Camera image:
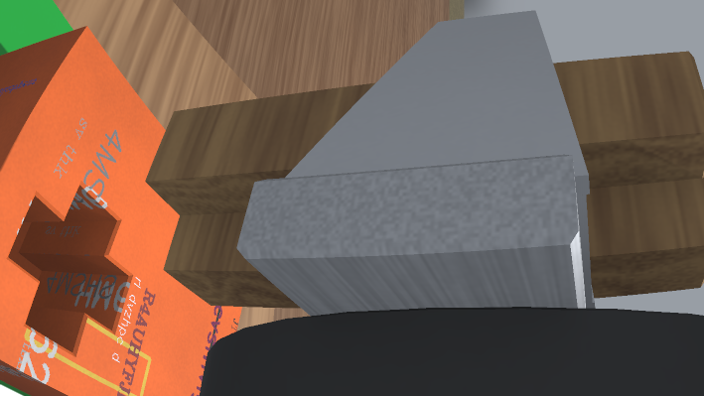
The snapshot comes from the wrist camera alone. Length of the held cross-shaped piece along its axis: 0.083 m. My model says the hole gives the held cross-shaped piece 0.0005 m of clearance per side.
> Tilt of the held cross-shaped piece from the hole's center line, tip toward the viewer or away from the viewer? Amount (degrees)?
0 deg

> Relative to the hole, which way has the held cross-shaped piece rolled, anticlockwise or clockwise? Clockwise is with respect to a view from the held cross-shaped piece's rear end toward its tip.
Anticlockwise

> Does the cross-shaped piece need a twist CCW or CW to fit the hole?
It needs a 2° twist CW.

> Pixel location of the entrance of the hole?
(75, 268)

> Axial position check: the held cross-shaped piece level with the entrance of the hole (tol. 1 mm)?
No

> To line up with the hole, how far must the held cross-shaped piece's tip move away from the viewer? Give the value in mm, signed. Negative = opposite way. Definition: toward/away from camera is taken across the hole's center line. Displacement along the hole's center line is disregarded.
+3.4

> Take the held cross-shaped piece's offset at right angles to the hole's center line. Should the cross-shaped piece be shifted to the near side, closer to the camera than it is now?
No

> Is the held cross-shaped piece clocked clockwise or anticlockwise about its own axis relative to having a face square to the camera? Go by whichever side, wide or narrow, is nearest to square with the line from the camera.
Clockwise

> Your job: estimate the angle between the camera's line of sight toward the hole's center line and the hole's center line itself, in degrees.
39 deg

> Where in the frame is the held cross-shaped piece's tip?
(209, 202)

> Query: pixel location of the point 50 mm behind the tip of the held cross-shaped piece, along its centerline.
(478, 184)

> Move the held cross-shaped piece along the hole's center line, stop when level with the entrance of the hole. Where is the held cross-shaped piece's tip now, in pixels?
(62, 209)

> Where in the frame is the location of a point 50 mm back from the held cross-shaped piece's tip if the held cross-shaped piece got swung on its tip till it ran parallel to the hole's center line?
(478, 184)
